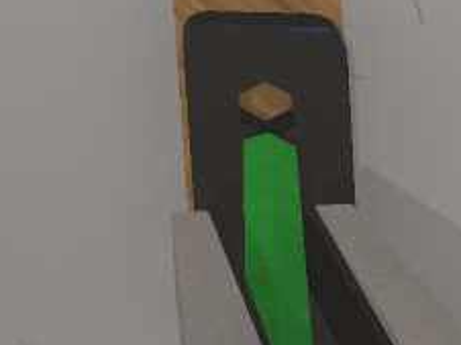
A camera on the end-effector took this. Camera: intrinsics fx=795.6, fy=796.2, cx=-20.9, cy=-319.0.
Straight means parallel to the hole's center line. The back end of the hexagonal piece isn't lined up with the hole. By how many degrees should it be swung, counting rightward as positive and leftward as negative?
+7°

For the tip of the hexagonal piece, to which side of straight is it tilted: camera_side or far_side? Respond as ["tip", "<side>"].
["tip", "camera_side"]

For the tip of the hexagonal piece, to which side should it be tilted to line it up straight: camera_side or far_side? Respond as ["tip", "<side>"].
["tip", "far_side"]

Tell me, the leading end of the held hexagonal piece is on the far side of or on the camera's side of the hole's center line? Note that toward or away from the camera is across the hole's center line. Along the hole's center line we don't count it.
far side

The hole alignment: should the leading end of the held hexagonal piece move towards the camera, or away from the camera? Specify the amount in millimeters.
towards, 4.1 mm

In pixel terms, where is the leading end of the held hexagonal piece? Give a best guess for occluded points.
[269, 151]

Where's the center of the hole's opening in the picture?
[267, 110]

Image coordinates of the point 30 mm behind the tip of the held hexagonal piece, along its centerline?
[278, 334]

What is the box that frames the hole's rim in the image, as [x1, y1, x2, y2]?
[239, 83, 295, 136]

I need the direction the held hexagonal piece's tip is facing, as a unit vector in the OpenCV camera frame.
[0.29, -0.28, 0.91]

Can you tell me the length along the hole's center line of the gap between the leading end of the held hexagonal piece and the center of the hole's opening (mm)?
5.0 mm

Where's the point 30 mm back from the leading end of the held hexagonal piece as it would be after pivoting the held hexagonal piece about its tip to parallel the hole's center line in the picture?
[298, 303]

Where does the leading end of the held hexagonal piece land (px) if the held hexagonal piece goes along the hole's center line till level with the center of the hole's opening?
[266, 132]
